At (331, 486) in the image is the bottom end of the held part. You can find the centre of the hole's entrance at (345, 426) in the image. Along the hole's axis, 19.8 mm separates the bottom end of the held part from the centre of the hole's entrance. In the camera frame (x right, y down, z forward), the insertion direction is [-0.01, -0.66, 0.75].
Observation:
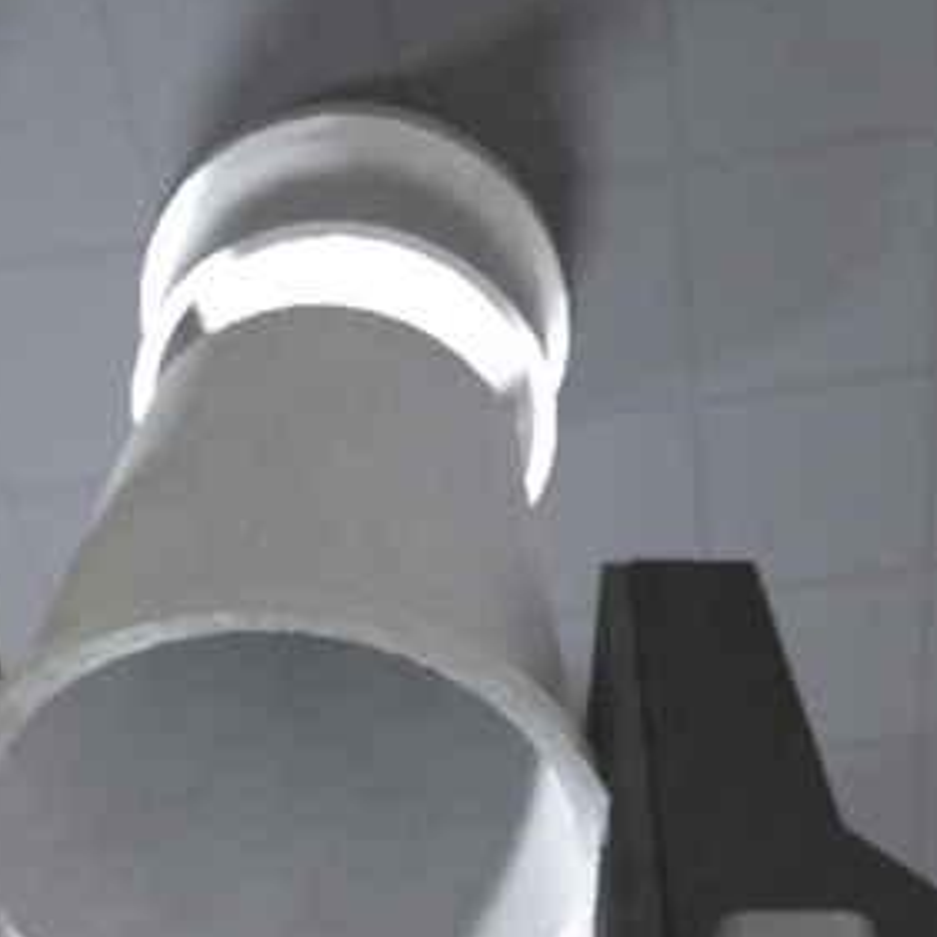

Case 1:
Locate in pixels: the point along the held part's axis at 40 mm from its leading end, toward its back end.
(286, 853)

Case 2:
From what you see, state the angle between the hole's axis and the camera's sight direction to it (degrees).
29 deg

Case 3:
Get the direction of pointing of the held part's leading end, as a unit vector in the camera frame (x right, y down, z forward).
[-0.01, -0.66, 0.75]

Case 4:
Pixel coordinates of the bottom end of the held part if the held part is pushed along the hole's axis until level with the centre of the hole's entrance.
(345, 364)

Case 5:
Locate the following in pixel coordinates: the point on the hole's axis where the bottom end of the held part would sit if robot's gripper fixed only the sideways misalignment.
(331, 551)

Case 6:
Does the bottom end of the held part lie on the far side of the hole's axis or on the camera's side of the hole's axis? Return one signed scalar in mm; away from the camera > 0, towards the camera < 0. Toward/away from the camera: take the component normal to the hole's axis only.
-6

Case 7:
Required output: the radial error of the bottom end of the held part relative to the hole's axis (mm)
6 mm
